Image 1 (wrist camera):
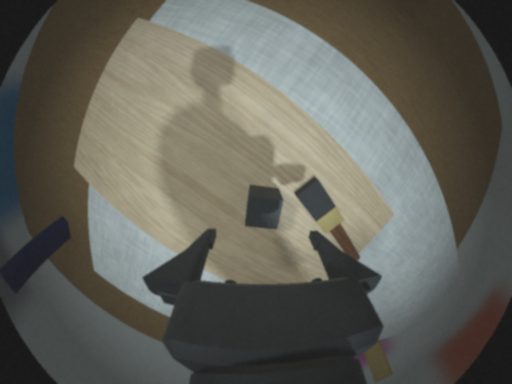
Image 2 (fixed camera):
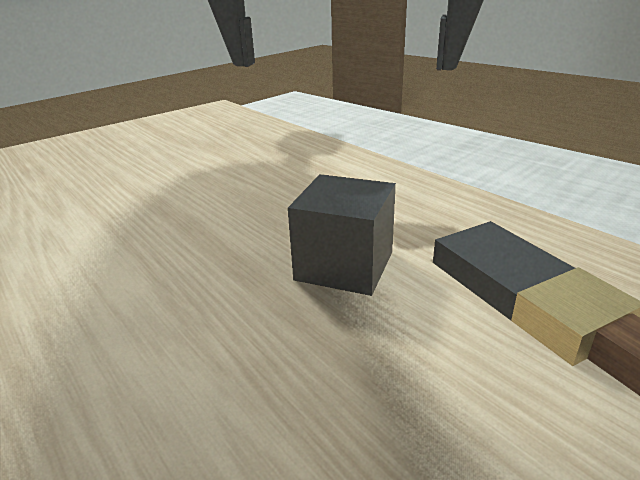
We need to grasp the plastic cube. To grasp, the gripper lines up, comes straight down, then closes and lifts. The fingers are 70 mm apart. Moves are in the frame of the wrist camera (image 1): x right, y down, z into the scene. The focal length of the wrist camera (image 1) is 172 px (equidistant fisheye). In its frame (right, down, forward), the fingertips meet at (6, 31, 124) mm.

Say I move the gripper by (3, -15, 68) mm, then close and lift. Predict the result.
It's held firmly, and lifts cleanly.
